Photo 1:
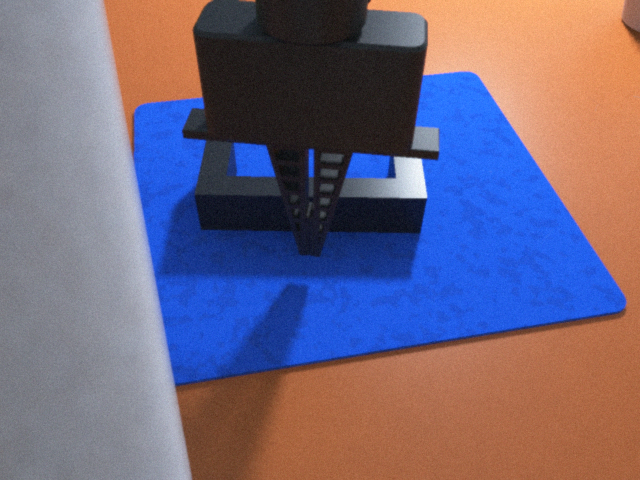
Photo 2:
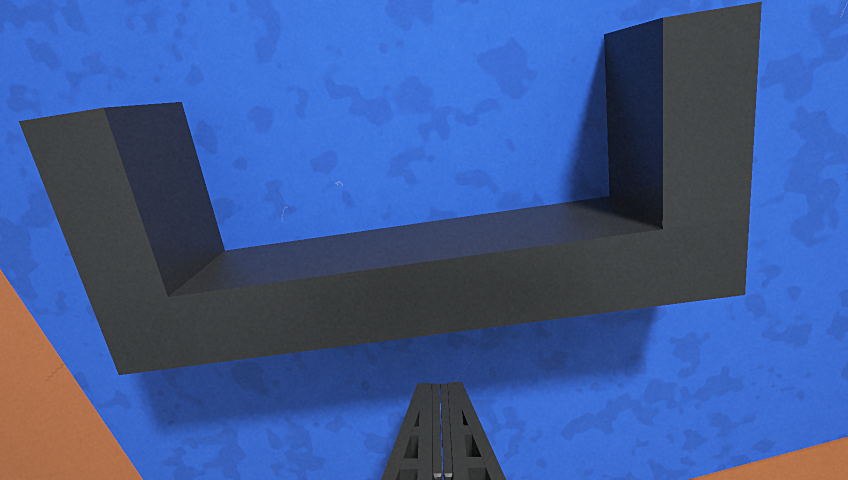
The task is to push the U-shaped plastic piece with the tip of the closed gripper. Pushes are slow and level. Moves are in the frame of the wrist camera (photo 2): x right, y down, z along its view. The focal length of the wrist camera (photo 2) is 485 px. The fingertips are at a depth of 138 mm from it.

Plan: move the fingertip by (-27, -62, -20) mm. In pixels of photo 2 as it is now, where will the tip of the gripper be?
(334, 176)

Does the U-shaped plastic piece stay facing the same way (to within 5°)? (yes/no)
no

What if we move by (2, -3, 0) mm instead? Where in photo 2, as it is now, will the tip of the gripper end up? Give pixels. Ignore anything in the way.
(447, 390)

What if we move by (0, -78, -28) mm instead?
(444, 102)

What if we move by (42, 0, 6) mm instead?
(579, 395)

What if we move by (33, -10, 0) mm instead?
(556, 365)
